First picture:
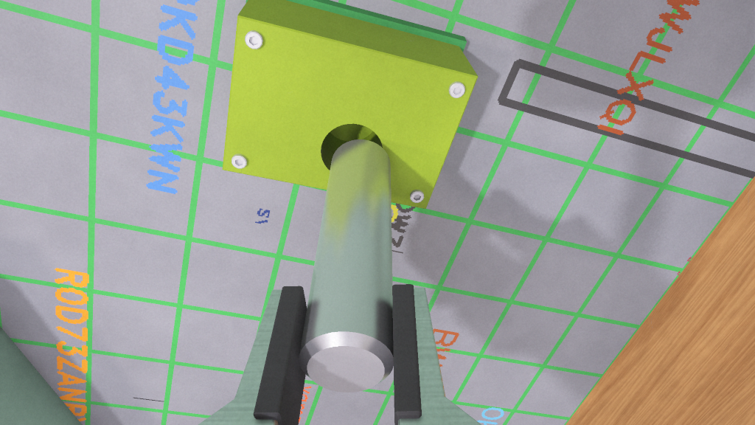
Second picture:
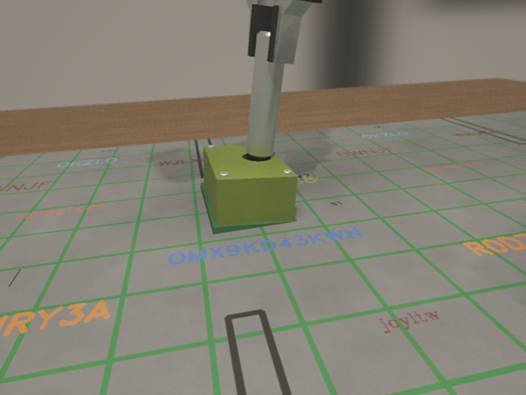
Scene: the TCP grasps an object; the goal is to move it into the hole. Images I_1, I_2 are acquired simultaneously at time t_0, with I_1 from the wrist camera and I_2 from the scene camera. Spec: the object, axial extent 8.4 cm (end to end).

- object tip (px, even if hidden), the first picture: (361, 162)
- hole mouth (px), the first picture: (352, 152)
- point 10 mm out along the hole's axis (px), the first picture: (352, 166)
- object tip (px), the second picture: (259, 154)
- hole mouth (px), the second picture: (256, 157)
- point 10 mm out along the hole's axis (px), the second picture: (257, 143)
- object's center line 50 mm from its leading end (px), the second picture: (266, 86)
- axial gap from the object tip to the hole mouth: 0.8 mm
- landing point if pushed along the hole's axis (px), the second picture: (259, 155)
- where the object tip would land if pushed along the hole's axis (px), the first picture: (361, 161)
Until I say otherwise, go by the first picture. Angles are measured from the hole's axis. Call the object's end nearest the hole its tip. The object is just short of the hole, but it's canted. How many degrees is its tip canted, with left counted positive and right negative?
-4°
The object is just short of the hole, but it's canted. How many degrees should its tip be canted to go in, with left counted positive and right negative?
+4°
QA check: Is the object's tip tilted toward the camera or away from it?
The tip is tilted 2° toward the camera.
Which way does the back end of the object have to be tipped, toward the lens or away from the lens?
Toward the lens
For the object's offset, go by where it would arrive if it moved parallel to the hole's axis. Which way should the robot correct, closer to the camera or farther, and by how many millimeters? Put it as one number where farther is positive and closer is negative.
-3.8 mm
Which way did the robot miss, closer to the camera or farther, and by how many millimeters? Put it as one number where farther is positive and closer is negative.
+3.8 mm
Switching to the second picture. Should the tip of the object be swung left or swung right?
It should be swung right.
